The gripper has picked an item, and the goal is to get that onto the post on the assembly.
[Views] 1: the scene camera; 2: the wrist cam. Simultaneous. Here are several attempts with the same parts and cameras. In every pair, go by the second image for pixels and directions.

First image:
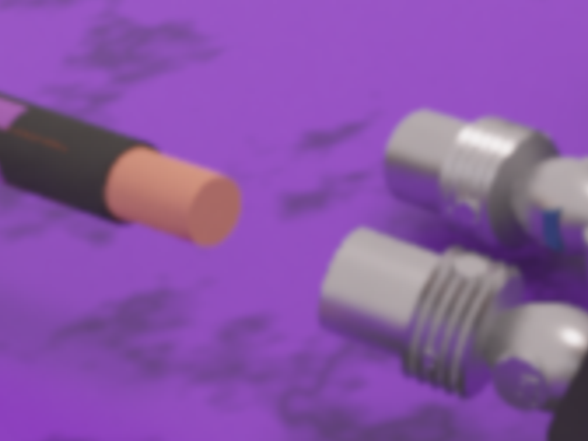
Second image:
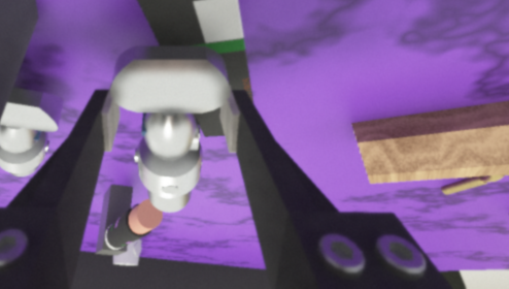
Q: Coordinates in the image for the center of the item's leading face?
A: [169, 189]
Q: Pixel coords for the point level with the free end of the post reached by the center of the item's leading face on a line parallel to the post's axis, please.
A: [151, 203]
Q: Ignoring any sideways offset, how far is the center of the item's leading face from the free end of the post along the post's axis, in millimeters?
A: 33.0 mm

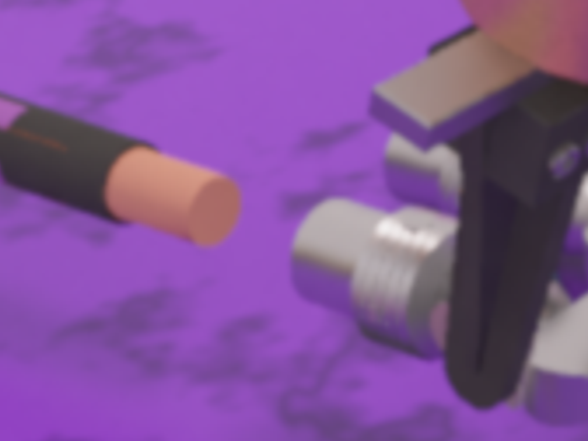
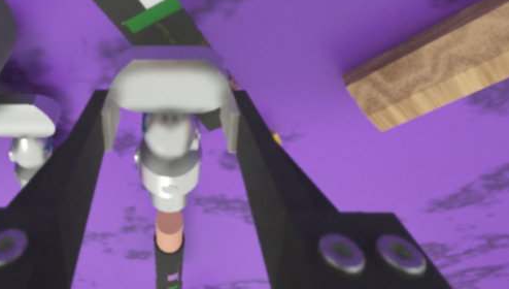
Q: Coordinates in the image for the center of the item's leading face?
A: [169, 189]
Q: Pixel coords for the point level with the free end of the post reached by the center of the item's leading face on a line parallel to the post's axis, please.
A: [169, 219]
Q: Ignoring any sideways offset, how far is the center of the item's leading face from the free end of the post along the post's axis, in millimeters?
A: 29.5 mm

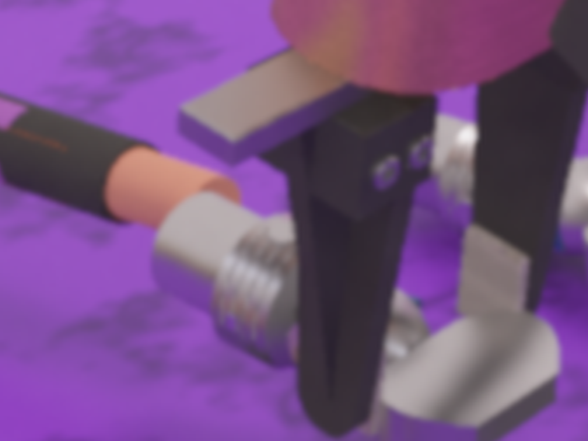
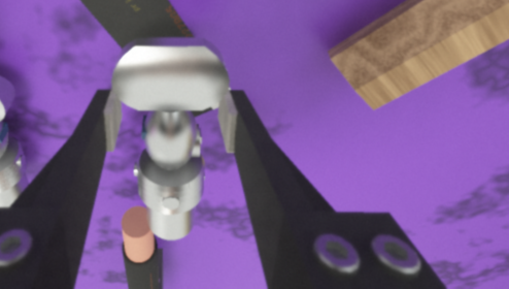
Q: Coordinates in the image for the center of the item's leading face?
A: [171, 217]
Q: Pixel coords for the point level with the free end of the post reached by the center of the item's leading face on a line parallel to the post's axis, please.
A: [170, 228]
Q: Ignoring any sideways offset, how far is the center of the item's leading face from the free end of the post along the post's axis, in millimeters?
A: 9.2 mm
